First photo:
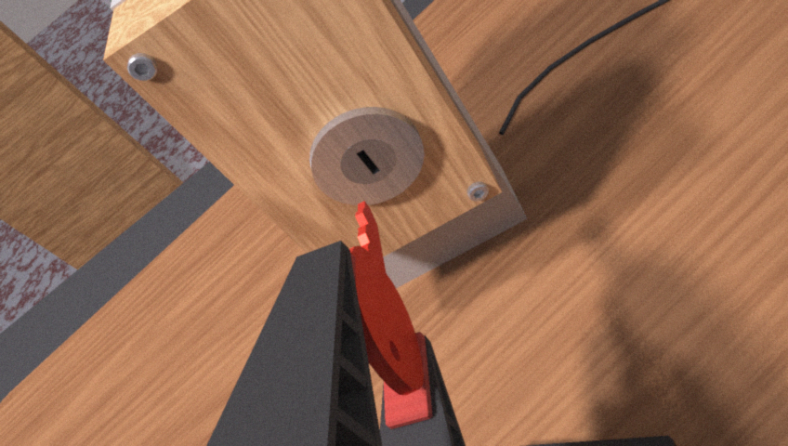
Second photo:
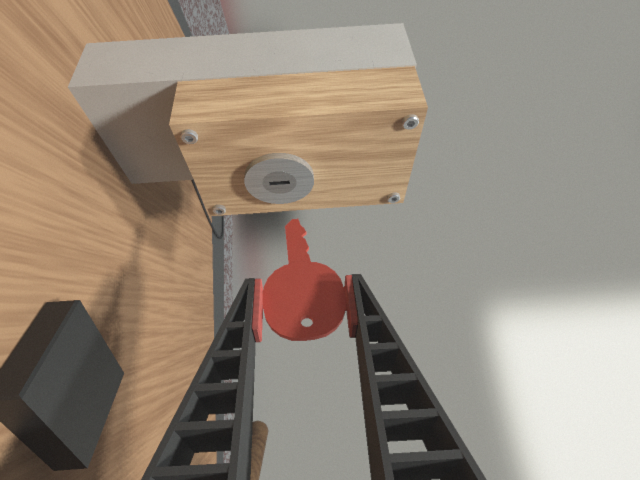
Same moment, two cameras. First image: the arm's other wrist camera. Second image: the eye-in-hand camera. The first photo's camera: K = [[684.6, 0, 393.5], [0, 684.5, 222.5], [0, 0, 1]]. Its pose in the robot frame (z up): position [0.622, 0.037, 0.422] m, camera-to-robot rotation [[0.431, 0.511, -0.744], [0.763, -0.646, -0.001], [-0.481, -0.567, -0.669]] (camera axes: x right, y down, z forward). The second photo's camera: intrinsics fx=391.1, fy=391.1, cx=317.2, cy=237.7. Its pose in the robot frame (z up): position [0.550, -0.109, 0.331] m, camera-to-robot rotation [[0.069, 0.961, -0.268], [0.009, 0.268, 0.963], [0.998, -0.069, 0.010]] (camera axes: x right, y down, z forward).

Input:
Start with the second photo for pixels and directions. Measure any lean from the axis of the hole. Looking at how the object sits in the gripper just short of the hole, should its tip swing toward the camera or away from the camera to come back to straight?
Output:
Its tip should swing 2° toward the camera.
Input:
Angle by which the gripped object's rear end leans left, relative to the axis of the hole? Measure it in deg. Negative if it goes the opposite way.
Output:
-3
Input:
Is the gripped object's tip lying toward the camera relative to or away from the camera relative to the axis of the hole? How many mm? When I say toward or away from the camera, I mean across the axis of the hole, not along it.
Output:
Toward, 2.3 mm
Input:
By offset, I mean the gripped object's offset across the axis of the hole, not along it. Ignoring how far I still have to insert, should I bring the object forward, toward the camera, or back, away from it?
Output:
I should bring it back.
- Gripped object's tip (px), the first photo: [363, 206]
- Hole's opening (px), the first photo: [368, 162]
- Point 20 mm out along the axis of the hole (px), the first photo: [383, 215]
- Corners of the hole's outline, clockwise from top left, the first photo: [356, 153], [363, 149], [380, 170], [373, 174]
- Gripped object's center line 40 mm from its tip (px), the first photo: [386, 346]
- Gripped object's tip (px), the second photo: [295, 220]
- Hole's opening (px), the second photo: [279, 182]
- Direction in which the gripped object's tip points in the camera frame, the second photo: [-0.12, -0.82, 0.56]
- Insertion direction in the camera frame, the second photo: [-0.06, -0.85, 0.53]
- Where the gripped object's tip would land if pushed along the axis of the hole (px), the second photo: [293, 179]
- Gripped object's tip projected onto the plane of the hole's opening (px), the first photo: [349, 150]
